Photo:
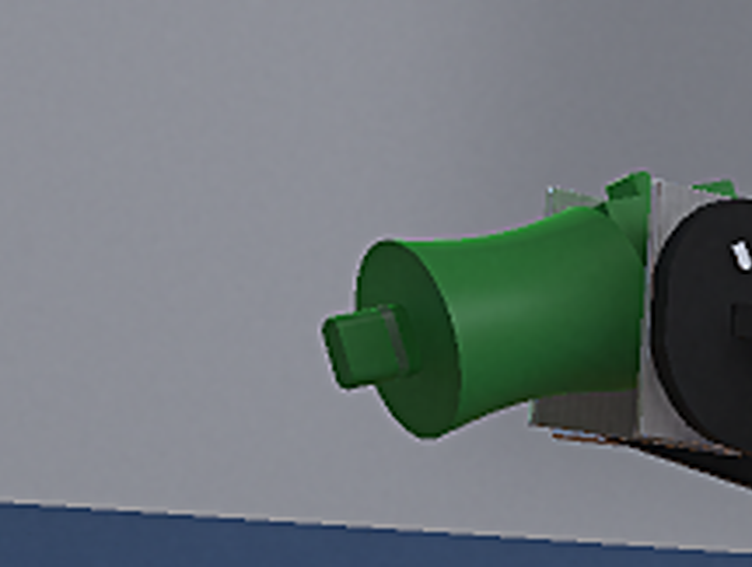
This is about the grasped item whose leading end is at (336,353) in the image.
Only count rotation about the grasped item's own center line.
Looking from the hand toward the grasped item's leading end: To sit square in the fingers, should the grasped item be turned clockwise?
No
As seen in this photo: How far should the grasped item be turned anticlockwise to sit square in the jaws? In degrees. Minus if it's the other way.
-15.8
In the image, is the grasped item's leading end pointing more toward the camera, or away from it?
Toward
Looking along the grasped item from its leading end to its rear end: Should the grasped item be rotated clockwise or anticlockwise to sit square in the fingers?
Clockwise
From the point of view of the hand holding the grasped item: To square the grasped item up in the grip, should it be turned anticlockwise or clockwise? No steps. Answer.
Anticlockwise
